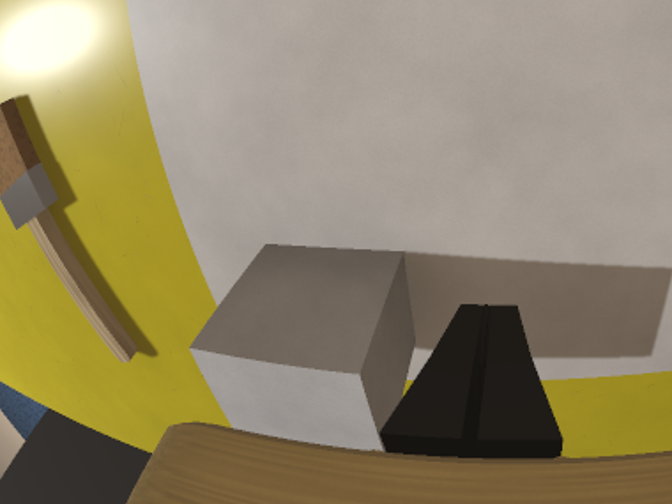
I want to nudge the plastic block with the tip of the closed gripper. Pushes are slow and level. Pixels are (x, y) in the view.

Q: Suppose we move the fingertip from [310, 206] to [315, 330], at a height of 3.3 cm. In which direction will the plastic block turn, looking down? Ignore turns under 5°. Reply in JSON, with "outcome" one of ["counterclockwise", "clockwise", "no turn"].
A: {"outcome": "no turn"}
